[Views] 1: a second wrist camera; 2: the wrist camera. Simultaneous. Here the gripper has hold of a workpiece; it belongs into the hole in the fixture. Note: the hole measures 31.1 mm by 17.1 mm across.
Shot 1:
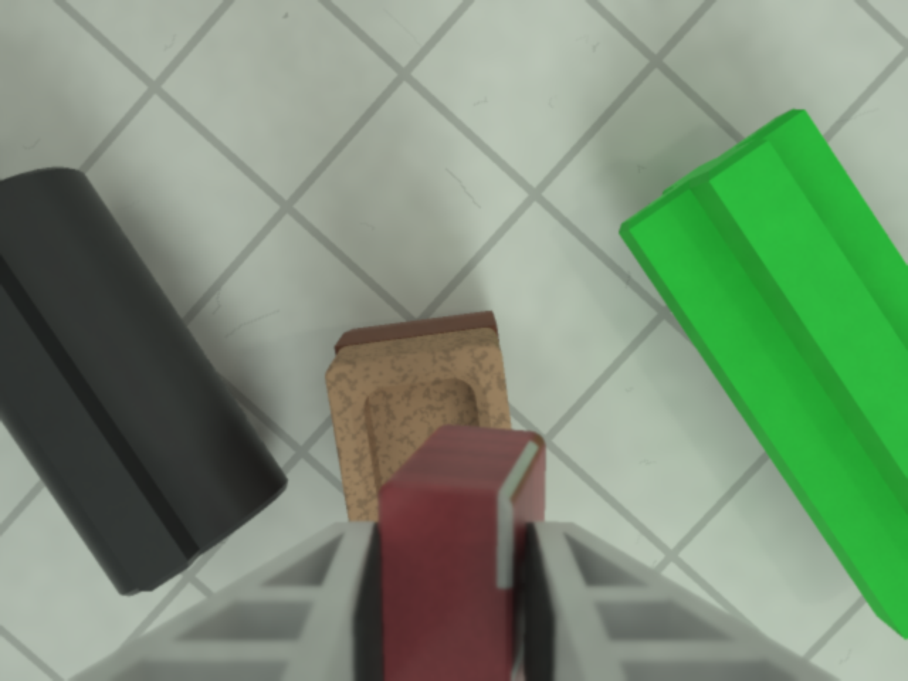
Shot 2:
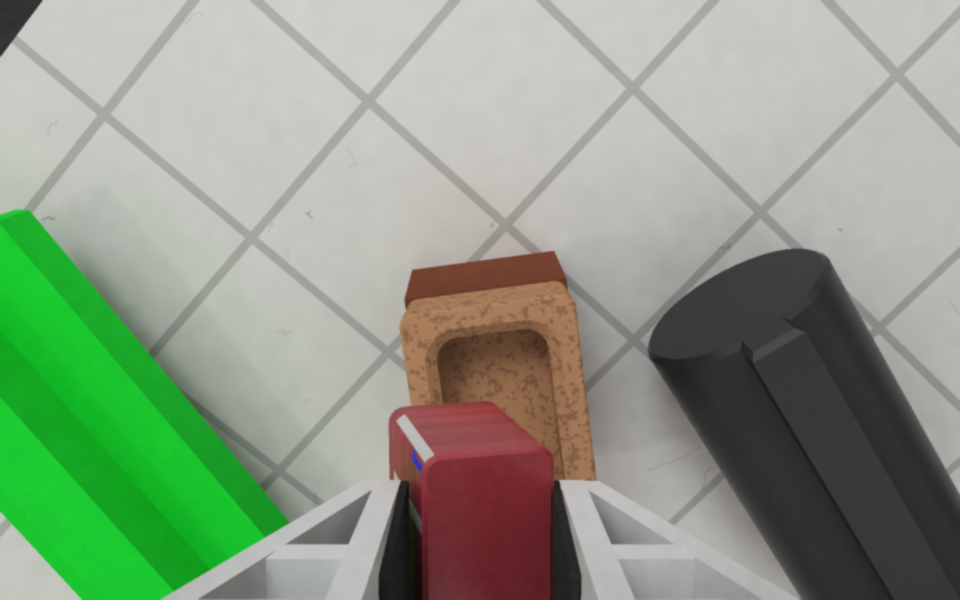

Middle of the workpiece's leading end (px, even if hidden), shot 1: (489, 534)
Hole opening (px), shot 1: (430, 484)
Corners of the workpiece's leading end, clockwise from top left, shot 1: (437, 426), (542, 434), (539, 640), (439, 626)
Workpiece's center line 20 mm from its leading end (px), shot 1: (445, 612)
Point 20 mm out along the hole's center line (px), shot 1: (426, 536)
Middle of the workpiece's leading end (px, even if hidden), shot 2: (445, 511)
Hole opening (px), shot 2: (503, 434)
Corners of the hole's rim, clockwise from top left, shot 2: (433, 343), (546, 328), (571, 523), (461, 537)
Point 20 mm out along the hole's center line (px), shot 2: (507, 481)
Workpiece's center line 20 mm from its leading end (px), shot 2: (488, 579)
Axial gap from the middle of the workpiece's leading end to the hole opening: 24.7 mm
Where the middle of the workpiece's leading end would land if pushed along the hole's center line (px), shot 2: (451, 448)
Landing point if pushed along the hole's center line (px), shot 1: (482, 470)
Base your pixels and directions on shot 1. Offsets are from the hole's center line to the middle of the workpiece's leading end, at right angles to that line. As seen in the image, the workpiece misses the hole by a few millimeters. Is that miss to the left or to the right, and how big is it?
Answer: To the right, 7.9 mm
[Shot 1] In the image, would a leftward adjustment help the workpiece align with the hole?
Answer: Yes
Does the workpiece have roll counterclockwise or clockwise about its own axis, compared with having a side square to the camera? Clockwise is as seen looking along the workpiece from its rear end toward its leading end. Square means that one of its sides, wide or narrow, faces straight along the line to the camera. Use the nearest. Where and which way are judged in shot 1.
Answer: Counterclockwise
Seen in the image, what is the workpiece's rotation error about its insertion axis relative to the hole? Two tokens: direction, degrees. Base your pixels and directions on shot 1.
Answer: clockwise 8
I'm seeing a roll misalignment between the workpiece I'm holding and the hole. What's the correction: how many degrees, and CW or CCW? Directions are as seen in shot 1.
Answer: 8° CCW
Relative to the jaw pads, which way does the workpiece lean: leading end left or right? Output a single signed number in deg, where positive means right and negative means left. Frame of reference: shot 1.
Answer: 15
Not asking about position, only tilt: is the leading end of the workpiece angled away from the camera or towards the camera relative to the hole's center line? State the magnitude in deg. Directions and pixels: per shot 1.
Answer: Towards, 1°
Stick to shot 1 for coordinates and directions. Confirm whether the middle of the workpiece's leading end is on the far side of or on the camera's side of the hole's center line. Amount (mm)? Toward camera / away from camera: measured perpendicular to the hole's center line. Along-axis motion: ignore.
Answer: Camera's side, 2.1 mm
